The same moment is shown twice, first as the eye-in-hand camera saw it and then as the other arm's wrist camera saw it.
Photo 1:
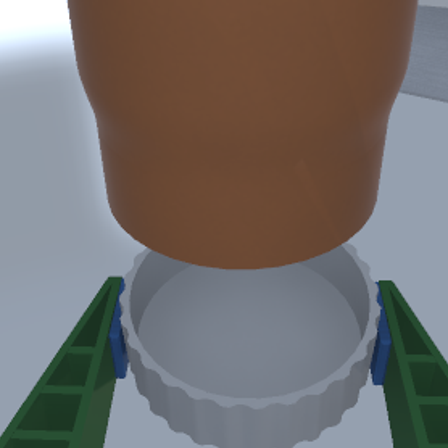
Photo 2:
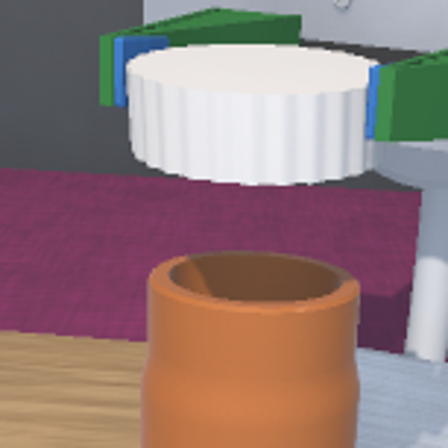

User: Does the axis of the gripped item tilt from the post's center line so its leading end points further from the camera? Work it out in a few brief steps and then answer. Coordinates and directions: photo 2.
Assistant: If it were straight, the gripped item would be seen about 81° from end-on
It's seen about 75° from end-on
Its rear end leans 81 - 75 = 6° nearer to the camera, so its leading end points further from the camera
So: Yes
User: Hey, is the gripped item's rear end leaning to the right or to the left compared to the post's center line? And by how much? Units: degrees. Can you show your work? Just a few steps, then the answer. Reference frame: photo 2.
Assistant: Leading end at (261, 148)
10 mm back along its center line: (261, 94)
If it were straight, that would be at (263, 93)
The difference has a component of 2.4 px to the left
At about 5.4 px/mm, that's 2.4 / 5.4 = 0.4 mm
Its rear end leans asin(0.4 / 10) = 2° that way, so its leading end points to the right
So: Left, 2°
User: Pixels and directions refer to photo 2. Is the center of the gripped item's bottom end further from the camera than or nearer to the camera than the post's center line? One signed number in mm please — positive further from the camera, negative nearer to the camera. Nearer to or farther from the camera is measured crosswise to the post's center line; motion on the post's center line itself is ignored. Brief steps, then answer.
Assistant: Photo 2: leading end at (261, 148), post at (256, 276)
Photo 1: leading end at (248, 292), post at (240, 185)
Let g be the gap along the axis, d the offset away from photo 2's camera, and s the offset to the right in photo 2
s ≈ 0.0 mm
In photo 2 it looks 24.4 mm out along the axis: 0.96 g + 0.27 d = 24.4
In photo 1 it looks 1.4 mm across the axis (right is positive): -0.44 d + 0.9 s = 1.4
Solving: g = 26.3 mm, d = -3.2 mm
So: -3.2
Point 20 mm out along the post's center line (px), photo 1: (240, 278)
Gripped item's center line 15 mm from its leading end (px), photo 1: (248, 341)
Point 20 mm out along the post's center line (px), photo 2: (260, 177)
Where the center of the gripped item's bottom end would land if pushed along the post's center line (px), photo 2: (256, 280)
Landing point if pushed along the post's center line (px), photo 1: (249, 175)
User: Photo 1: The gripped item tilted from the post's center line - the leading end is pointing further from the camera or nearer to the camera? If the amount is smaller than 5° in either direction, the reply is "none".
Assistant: Nearer
